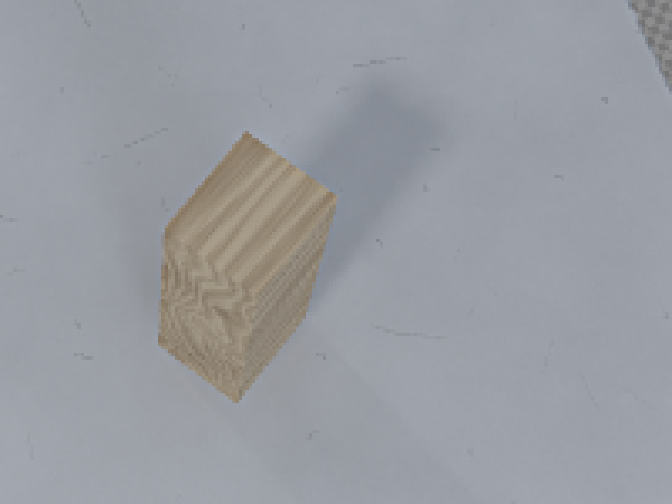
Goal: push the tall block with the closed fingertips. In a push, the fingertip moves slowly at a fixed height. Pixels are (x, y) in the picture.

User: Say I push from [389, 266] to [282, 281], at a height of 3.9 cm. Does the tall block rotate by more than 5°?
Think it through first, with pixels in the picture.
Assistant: In the picture, it goes mostly left.
The center of mass is at [240, 276]. Projected to the push's height, it's at [239, 288].
The push's line passes through the center of mass.
Pushing left, through the center of mass, slides it with almost no turn.
Answer: No.
